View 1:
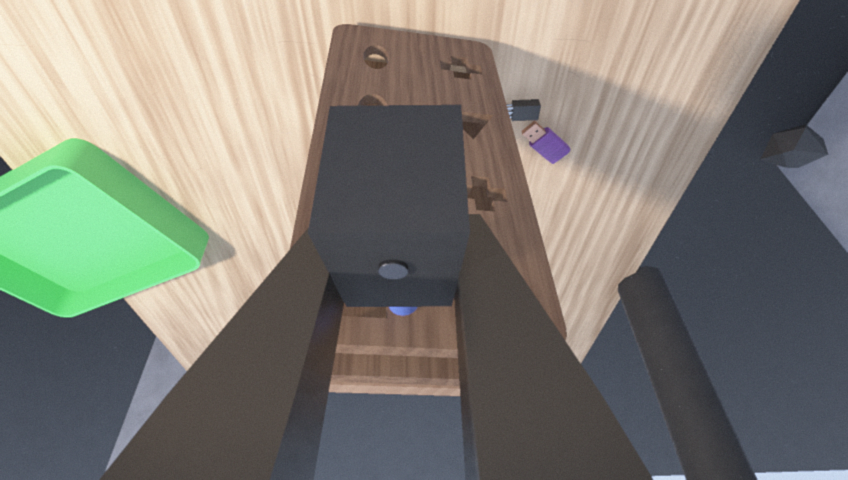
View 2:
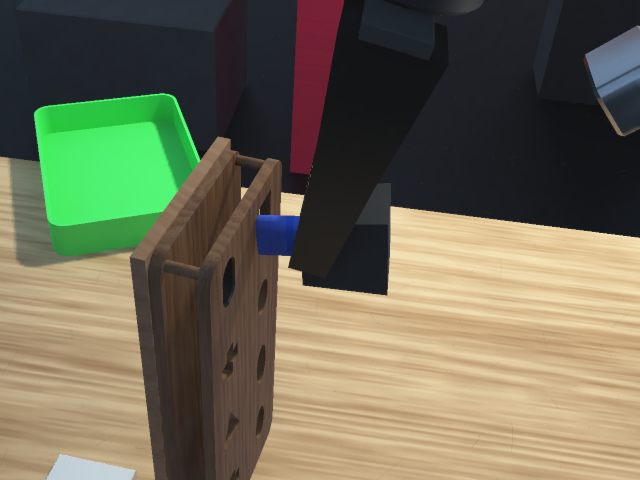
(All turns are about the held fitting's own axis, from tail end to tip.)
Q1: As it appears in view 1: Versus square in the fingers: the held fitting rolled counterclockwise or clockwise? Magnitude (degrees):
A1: 0°
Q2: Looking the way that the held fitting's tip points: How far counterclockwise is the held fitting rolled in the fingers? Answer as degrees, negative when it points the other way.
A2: 0
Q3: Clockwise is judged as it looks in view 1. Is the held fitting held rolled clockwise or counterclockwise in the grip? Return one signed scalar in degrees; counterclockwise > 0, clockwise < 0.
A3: 0
